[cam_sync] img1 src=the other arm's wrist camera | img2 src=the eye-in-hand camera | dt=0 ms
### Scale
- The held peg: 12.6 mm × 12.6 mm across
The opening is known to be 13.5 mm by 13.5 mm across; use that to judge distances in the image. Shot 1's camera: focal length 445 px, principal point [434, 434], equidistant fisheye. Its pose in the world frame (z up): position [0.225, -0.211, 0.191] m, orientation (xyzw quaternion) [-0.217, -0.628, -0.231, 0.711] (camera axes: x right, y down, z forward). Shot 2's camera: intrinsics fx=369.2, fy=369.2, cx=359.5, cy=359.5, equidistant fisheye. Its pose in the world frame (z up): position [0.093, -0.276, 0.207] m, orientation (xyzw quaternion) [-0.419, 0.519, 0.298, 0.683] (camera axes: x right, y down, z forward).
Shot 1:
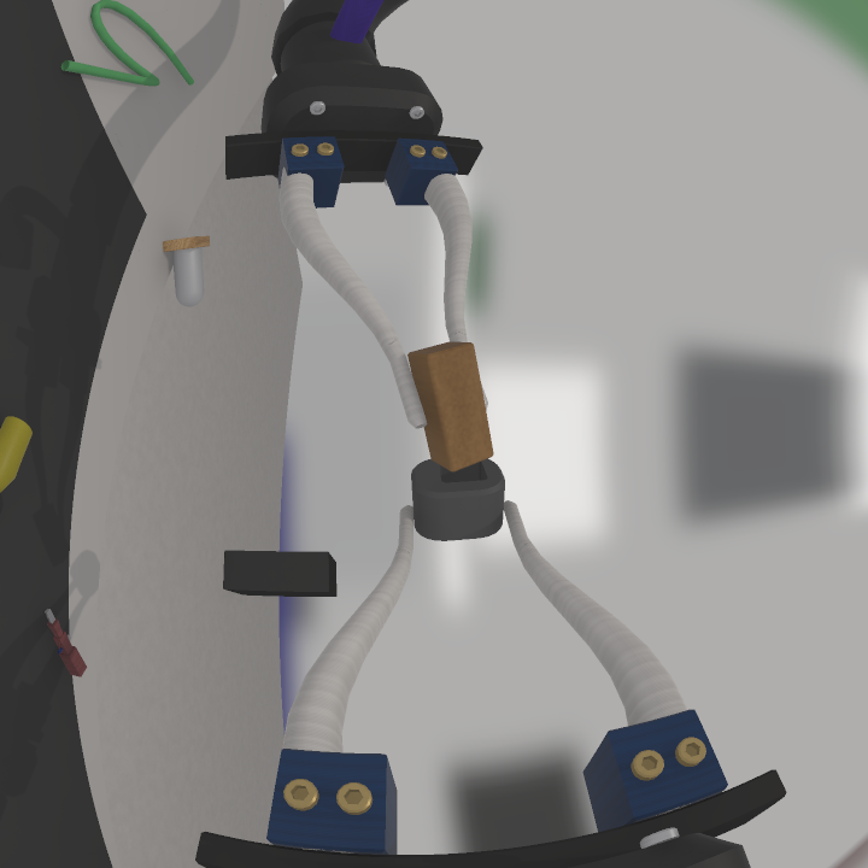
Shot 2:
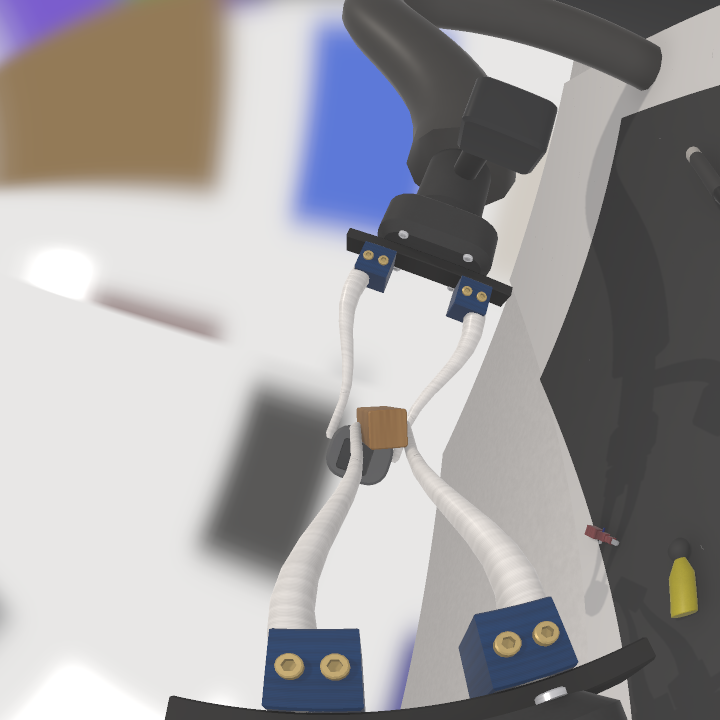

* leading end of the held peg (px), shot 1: [462, 458]
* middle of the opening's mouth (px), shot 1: [462, 470]
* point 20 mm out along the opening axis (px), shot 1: [462, 407]
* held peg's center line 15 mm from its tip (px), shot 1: [450, 402]
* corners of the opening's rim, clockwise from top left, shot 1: [437, 461], [480, 458], [488, 479], [442, 483]
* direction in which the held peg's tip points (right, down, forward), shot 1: [0.20, 0.93, 0.31]
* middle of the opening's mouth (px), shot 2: [355, 457]
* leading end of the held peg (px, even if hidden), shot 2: [372, 422]
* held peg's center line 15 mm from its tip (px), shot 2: [380, 425]
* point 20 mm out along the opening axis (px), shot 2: [355, 457]
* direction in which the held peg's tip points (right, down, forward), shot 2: [-0.14, 0.09, 0.99]
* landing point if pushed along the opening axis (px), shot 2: [371, 424]
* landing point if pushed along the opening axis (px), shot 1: [462, 497]
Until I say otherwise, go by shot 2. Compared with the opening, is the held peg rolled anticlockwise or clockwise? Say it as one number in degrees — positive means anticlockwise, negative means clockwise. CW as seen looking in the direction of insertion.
+22
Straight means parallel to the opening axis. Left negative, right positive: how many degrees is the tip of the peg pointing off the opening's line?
-7°
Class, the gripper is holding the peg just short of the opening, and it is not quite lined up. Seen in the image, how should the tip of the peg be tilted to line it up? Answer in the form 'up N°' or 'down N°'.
down 9°
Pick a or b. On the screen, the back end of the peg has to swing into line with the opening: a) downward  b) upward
b
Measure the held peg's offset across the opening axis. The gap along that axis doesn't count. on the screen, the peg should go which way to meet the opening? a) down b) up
a
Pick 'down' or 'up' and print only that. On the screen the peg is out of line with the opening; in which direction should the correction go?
down
